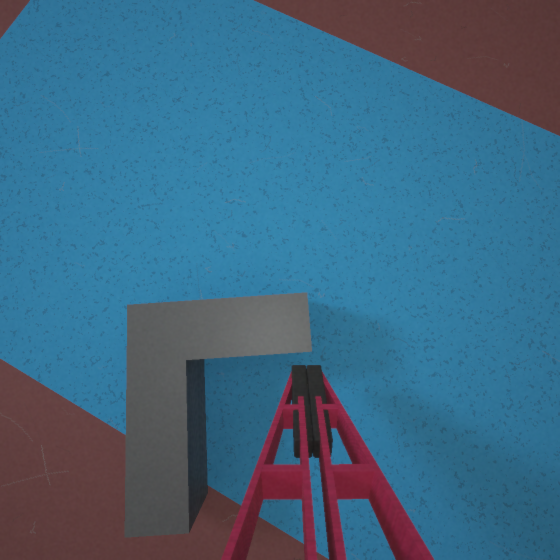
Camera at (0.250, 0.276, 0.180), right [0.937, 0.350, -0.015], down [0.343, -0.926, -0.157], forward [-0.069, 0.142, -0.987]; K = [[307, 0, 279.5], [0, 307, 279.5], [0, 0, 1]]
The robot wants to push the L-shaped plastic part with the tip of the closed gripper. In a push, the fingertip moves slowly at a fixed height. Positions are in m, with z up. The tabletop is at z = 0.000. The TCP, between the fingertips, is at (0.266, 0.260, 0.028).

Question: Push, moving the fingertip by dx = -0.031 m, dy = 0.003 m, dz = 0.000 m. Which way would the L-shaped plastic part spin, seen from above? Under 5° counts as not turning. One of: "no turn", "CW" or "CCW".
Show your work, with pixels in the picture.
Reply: The push goes from (305, 373) to (247, 344).
In the picture, it goes mostly left.
The center of mass is at (200, 374). Projected to the push's height, it's at (194, 377).
The push's line passes above the center of mass.
Pushing left, above the center of mass, turns it counterclockwise.
Answer: CCW
